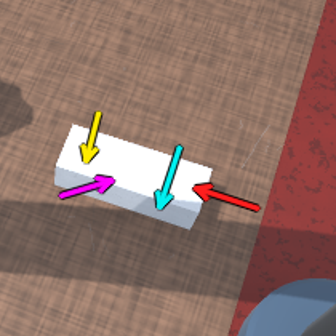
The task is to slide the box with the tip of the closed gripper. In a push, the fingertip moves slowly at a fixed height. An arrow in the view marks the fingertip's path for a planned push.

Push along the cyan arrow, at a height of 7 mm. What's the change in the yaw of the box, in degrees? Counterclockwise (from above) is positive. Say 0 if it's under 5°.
-39
